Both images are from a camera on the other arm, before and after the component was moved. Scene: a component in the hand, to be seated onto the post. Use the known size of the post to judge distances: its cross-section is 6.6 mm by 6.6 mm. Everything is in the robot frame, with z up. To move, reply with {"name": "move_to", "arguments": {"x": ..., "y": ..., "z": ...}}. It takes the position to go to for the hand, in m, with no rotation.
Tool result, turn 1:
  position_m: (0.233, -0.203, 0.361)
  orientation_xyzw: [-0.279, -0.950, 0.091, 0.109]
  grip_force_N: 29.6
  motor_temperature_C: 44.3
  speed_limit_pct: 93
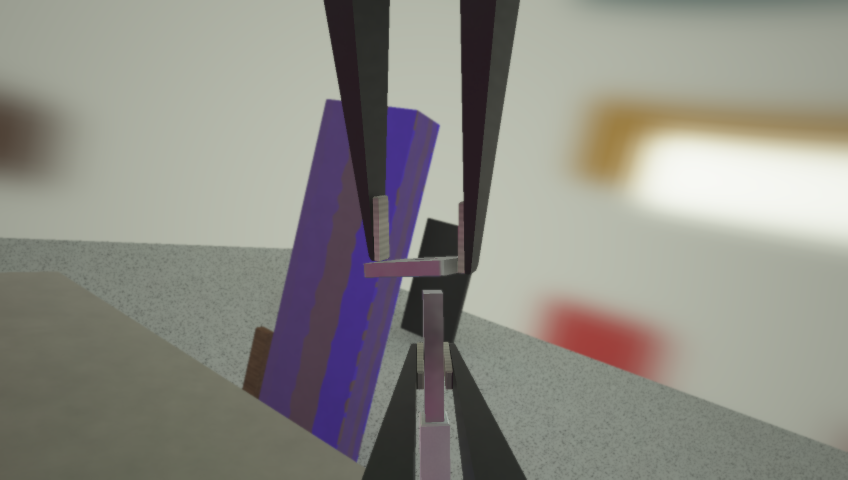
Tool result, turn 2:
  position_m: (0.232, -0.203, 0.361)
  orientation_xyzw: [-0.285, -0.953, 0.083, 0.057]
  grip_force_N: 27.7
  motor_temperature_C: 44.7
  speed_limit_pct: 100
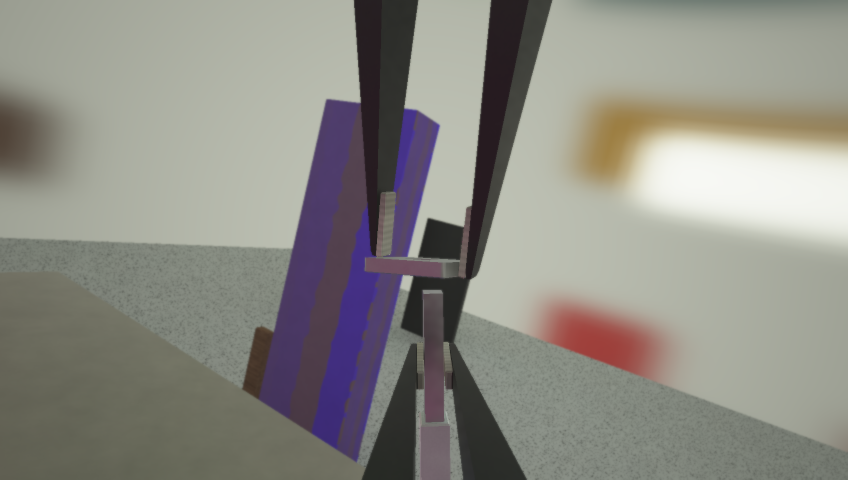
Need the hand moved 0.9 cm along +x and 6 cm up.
{"name": "move_to", "arguments": {"x": 0.241, "y": -0.203, "z": 0.421}}
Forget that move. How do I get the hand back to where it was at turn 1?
{"name": "move_to", "arguments": {"x": 0.233, "y": -0.203, "z": 0.361}}
